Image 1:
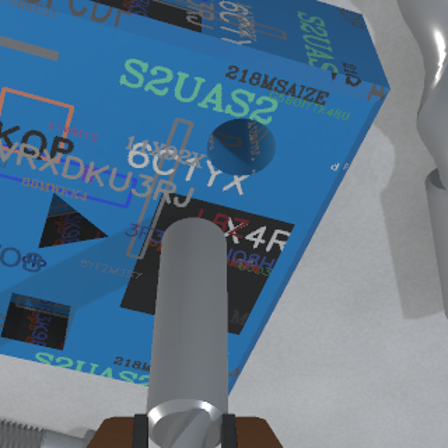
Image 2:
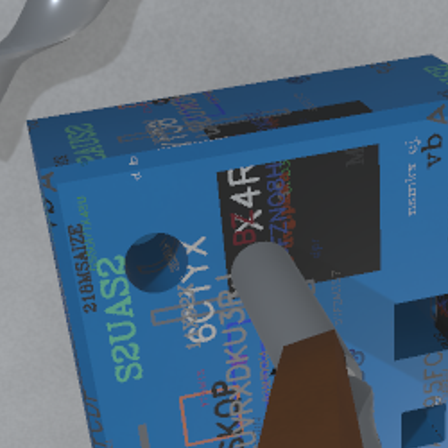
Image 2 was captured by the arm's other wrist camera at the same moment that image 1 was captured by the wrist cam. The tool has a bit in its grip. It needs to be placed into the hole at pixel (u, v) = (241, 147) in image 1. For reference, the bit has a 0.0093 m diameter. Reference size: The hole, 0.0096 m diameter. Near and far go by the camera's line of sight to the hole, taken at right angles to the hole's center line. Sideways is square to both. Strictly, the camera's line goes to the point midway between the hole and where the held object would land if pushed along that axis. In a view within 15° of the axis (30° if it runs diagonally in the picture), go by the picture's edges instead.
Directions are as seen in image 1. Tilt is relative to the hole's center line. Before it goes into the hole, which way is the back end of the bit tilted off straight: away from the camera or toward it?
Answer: The back end is tilted 1.8° toward the camera.
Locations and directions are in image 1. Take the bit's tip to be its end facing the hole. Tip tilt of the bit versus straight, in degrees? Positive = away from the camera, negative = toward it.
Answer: +1.8°
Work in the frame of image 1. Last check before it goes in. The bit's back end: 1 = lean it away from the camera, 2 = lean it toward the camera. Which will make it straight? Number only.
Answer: 1
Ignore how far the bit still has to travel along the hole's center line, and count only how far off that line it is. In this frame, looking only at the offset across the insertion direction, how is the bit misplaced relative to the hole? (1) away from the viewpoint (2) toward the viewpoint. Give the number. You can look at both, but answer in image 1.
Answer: 1
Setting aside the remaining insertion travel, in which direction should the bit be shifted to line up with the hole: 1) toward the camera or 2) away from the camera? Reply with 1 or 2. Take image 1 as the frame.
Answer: 1
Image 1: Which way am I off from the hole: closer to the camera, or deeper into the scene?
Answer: Deeper into the scene.
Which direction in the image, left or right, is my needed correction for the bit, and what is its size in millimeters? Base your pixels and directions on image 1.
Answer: Right, 7.1 mm
